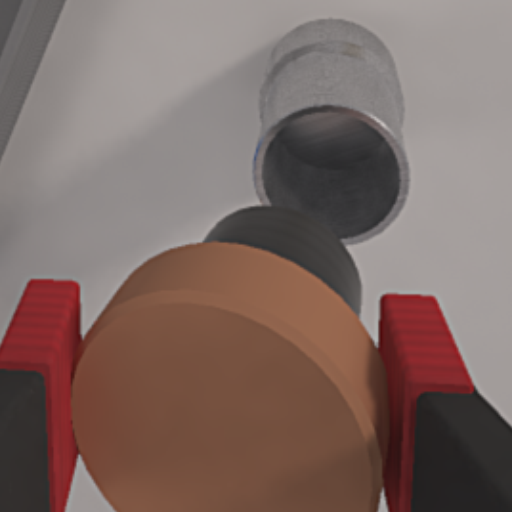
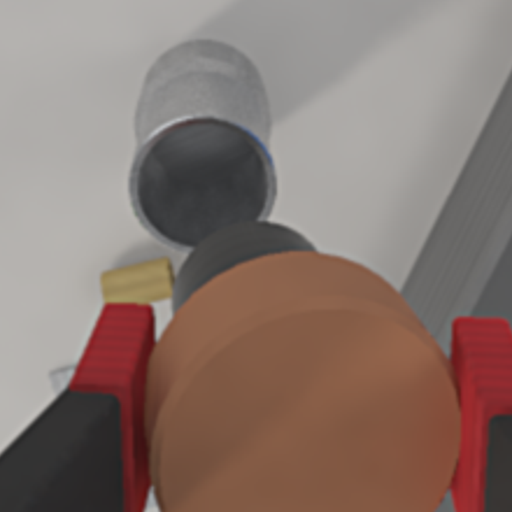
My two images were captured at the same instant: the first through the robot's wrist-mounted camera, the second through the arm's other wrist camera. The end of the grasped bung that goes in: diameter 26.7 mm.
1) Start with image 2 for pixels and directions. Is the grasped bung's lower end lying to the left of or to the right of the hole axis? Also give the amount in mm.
7.6 mm right
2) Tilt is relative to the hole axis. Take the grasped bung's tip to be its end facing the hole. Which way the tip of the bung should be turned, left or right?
It should be turned to the right.
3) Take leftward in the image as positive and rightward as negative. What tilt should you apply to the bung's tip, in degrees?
-9°
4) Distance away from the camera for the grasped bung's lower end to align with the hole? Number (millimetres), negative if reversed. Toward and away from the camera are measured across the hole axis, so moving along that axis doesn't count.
-1.2
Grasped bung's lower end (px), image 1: (277, 282)
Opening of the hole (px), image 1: (329, 176)
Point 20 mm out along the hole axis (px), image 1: (329, 224)
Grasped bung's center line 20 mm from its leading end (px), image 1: (245, 362)
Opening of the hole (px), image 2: (202, 187)
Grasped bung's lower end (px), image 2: (251, 297)
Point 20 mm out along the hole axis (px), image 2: (202, 230)
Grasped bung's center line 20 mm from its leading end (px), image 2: (282, 373)
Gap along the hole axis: 42.1 mm
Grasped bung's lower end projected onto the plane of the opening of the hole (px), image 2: (240, 190)
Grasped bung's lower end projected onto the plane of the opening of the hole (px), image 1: (290, 169)
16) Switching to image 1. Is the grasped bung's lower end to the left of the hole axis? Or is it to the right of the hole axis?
Left
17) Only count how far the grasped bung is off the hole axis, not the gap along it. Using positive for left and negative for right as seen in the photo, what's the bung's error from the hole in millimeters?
+7.7 mm
